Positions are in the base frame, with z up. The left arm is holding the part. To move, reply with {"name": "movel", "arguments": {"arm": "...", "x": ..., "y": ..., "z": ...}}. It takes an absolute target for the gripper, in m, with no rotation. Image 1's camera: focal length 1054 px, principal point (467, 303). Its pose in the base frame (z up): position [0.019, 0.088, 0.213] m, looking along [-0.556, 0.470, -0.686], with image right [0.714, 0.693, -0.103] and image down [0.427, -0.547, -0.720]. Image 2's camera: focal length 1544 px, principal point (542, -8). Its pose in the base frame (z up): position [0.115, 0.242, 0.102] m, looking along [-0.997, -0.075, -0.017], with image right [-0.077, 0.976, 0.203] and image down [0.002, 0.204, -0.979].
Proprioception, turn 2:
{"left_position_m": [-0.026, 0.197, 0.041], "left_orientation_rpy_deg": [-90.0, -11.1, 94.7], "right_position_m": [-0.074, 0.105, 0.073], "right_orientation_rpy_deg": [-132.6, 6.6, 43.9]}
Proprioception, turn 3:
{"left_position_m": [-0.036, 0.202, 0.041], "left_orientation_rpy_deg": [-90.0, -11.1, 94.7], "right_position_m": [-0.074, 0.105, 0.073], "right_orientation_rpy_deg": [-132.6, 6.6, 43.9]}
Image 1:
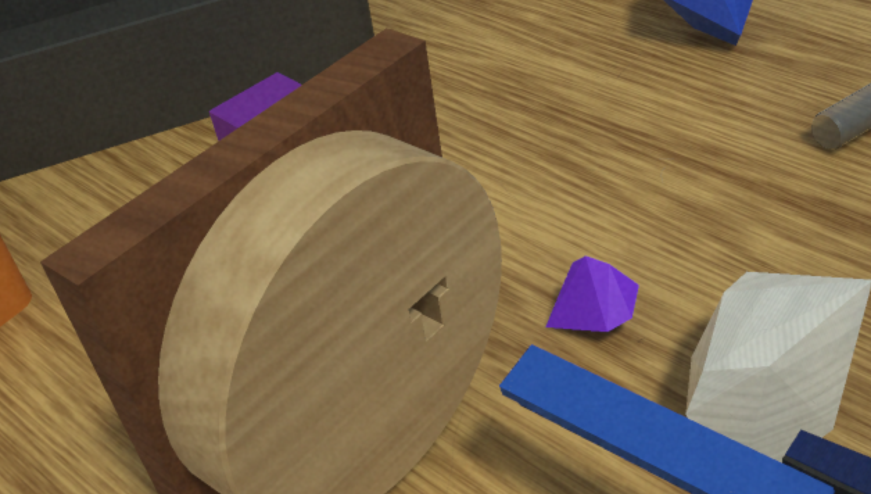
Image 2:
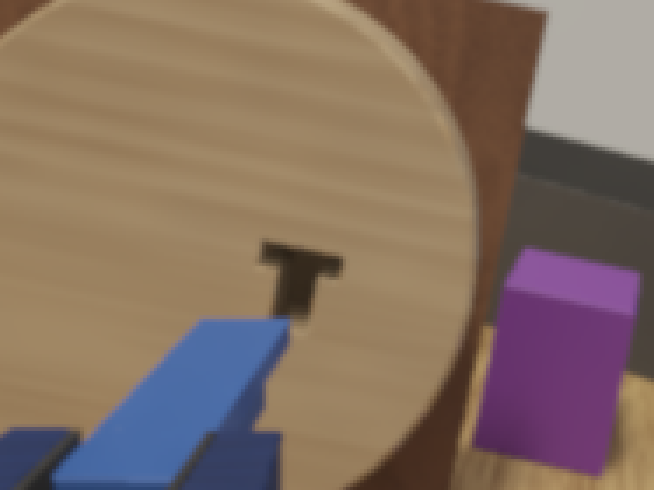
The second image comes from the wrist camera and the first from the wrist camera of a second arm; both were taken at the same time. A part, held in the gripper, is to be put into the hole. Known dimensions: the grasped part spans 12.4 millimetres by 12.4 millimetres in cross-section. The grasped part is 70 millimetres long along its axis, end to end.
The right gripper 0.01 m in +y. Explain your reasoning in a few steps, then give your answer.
Now at [-0.074, 0.105, 0.073]
Move by [0.000, 0.010, 0.000]
x: -0.074 + 0.000 = -0.074
y: 0.105 + 0.010 = 0.115
z: 0.073 + 0.000 = 0.073
Answer: {"name": "movel", "arguments": {"arm": "right", "x": -0.074, "y": 0.115, "z": 0.073}}

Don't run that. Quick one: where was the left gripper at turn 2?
[-0.026, 0.197, 0.041]
